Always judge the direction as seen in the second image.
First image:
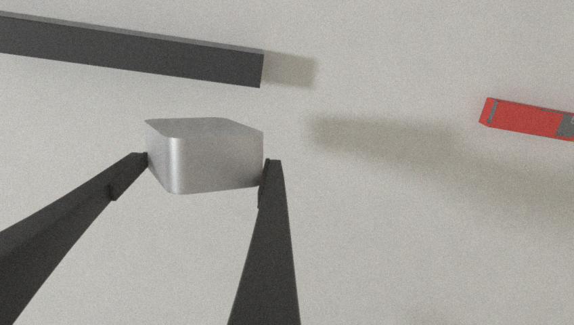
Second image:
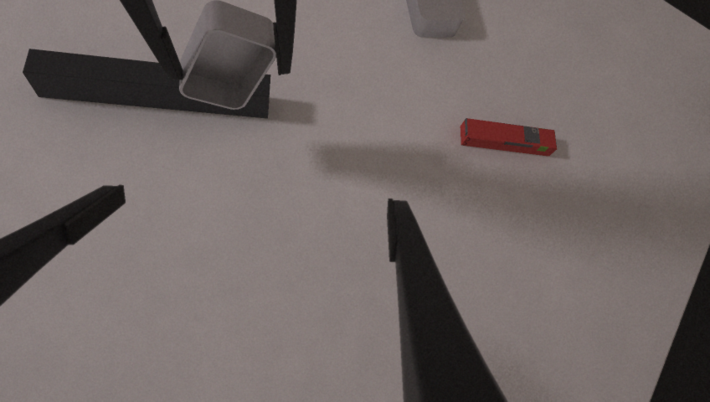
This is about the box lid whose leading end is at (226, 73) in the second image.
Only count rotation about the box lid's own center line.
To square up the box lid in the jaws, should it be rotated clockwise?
no
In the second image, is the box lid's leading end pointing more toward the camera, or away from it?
toward
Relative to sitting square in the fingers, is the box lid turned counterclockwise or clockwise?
clockwise
